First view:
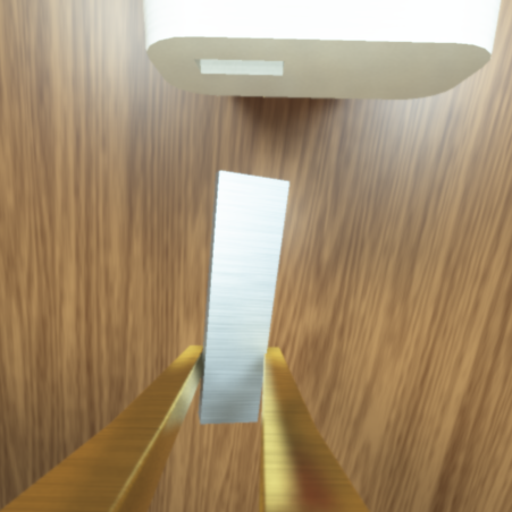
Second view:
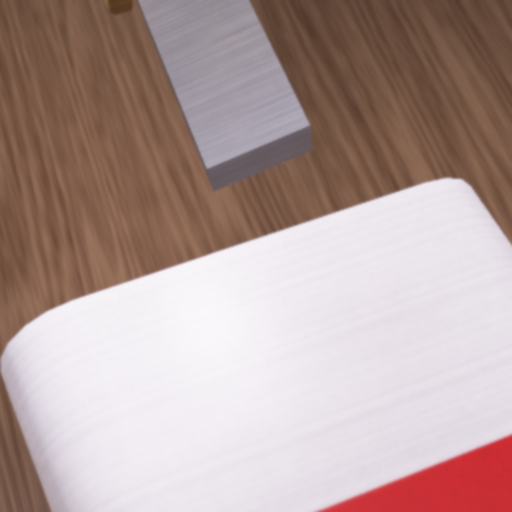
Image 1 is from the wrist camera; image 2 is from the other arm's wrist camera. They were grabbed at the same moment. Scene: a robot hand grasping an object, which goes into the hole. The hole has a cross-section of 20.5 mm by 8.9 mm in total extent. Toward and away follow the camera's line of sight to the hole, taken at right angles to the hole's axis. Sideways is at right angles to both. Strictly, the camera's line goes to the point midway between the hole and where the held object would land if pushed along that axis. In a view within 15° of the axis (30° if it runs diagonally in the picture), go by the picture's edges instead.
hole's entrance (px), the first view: (240, 67)
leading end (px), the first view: (252, 177)
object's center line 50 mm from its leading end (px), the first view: (234, 355)
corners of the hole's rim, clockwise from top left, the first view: (194, 59), (284, 61), (282, 75), (200, 73)
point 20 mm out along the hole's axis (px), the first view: (240, 159)
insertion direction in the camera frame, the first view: [0.02, -0.95, -0.31]
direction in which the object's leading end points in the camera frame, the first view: [0.12, -0.94, -0.32]
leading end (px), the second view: (260, 159)
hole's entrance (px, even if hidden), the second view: (342, 268)
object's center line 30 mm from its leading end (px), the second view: (206, 37)
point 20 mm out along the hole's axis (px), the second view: (287, 175)
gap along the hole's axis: 0.024 m
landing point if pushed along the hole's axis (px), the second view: (325, 272)
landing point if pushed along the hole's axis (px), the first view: (253, 66)
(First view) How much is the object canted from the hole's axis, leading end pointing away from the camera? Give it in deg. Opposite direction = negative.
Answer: -1
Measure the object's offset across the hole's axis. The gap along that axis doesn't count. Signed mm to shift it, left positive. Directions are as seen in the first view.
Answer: 3 mm
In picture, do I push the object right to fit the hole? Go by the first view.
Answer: No
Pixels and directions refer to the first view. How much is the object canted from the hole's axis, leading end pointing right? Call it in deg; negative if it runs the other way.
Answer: 6
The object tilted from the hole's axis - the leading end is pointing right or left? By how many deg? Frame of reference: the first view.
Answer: right, 6°
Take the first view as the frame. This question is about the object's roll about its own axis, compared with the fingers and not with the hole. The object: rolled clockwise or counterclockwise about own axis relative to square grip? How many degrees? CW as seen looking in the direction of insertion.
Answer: clockwise, 16°
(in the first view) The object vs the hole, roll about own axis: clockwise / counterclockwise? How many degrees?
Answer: clockwise, 16°
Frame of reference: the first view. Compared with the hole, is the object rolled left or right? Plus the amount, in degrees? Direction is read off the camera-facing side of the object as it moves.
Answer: right, 16°
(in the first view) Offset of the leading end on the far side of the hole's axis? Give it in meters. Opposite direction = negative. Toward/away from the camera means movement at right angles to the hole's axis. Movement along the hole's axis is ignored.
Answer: -0.001
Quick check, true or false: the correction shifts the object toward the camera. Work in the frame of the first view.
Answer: False
